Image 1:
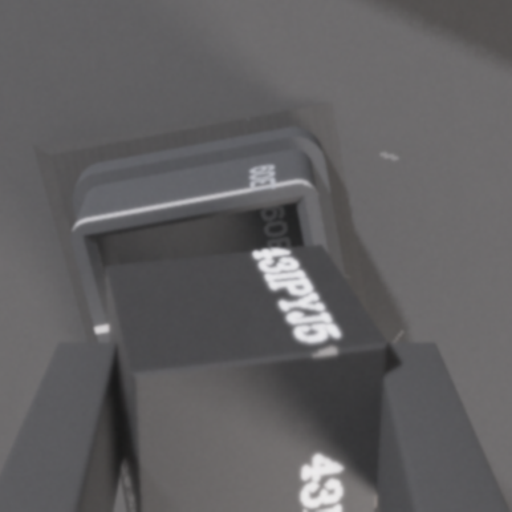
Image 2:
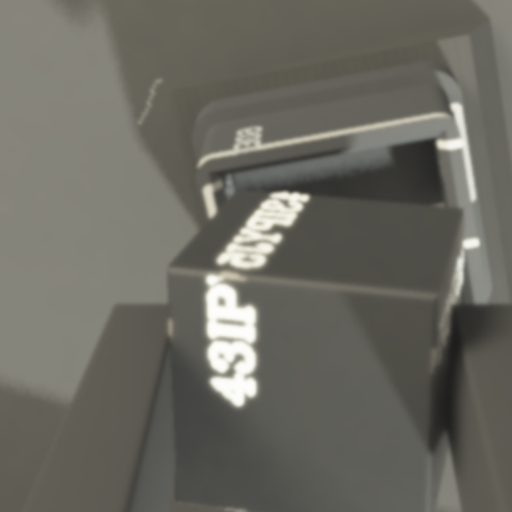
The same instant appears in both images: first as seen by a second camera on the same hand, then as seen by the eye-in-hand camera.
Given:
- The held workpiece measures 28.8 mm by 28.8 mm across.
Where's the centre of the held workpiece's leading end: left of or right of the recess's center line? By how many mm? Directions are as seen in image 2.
Left, 0.4 mm
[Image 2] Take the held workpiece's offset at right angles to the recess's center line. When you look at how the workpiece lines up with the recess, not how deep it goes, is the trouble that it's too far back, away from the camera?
Yes
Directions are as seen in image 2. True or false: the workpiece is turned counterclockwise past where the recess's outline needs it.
False
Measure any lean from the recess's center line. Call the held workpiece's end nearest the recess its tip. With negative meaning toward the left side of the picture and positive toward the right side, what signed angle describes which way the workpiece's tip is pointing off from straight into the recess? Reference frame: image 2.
+13°
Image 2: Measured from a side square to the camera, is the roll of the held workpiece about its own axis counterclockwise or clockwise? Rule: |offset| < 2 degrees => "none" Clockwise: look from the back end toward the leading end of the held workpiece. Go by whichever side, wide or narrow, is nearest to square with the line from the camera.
Counterclockwise
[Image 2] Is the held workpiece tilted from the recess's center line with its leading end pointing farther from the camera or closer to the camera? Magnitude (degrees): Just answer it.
Farther, 3 degrees
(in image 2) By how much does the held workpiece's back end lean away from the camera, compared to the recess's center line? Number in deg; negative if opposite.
-3
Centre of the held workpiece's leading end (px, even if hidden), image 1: (216, 348)
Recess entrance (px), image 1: (215, 315)
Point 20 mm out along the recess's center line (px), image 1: (211, 386)
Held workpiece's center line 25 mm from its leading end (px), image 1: (259, 461)
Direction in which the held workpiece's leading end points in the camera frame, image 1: [-0.23, -0.39, 0.89]
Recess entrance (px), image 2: (348, 258)
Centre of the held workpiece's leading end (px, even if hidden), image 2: (347, 303)
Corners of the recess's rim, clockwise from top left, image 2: (219, 179), (437, 140), (470, 334), (265, 368)
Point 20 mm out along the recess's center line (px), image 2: (352, 330)
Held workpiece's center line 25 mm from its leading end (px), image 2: (301, 400)
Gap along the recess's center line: 11.5 mm
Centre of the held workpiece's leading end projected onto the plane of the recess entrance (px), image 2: (345, 264)
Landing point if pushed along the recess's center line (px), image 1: (218, 309)
